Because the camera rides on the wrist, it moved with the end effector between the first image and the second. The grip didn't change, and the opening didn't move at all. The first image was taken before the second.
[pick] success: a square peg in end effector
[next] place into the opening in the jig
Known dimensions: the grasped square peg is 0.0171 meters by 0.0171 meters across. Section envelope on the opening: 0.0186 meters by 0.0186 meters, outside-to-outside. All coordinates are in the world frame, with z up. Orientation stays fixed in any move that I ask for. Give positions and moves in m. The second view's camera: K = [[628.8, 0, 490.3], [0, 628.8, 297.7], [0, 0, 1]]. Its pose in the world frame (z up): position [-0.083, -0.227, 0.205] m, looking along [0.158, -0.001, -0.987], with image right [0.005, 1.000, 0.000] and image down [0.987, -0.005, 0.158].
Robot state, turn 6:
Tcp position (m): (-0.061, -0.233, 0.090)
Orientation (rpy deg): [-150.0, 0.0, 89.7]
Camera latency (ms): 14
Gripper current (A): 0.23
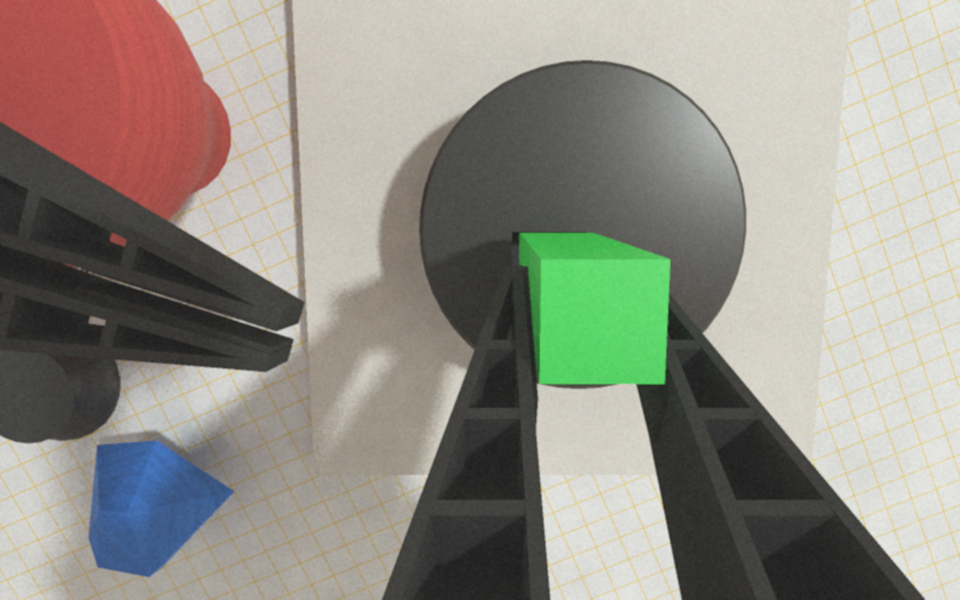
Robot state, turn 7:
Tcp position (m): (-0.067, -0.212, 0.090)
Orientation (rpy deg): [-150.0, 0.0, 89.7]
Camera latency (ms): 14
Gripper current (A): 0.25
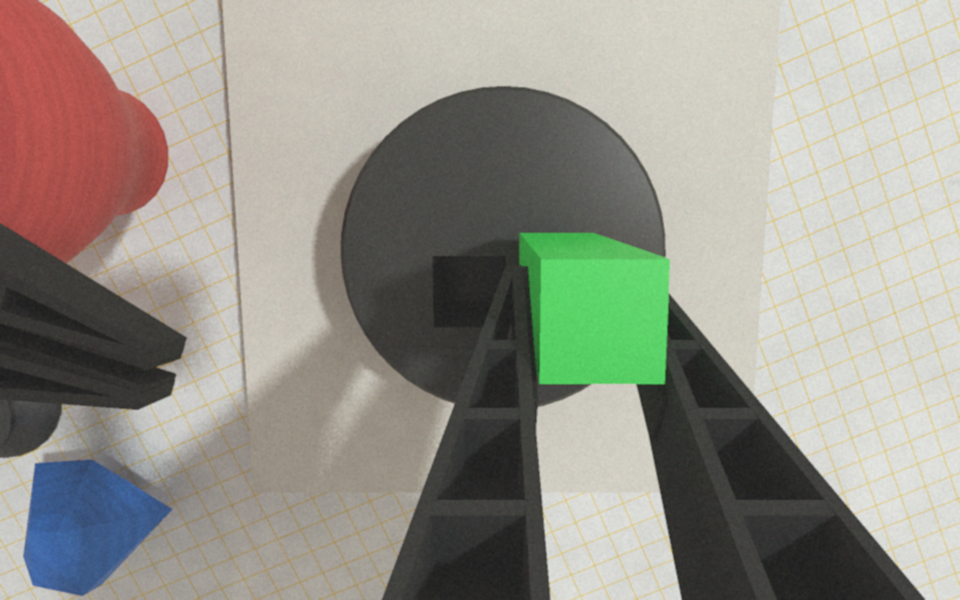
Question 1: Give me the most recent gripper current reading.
0.25 A
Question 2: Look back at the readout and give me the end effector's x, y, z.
(-0.067, -0.212, 0.090)
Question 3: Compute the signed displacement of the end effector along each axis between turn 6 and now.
(-0.006, 0.021, 0.000)
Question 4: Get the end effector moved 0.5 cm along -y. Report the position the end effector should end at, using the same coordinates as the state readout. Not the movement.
(-0.067, -0.217, 0.090)
